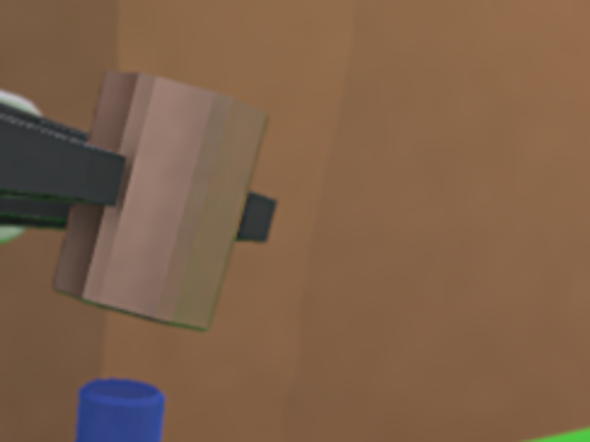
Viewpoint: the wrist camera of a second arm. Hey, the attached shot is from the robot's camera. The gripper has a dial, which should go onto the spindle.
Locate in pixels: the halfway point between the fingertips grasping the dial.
x=185, y=198
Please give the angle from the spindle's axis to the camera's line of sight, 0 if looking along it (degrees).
75°
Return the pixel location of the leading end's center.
x=130, y=310
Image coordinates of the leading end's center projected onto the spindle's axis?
x=129, y=310
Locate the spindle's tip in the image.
x=122, y=388
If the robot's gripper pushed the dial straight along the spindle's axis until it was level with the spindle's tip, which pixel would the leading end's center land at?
x=124, y=388
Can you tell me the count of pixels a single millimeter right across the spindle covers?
10.8
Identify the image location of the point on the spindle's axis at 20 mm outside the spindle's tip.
x=141, y=164
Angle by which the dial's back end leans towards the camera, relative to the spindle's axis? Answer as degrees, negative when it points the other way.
-7
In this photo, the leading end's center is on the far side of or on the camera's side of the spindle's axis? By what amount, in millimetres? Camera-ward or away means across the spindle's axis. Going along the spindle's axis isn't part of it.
camera's side, 0.1 mm
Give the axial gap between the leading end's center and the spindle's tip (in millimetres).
7.3 mm
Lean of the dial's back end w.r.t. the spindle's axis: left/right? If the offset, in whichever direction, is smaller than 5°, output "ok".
right
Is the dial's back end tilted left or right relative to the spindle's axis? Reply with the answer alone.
right
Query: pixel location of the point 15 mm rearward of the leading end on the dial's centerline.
x=175, y=142
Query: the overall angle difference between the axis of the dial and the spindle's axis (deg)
12°
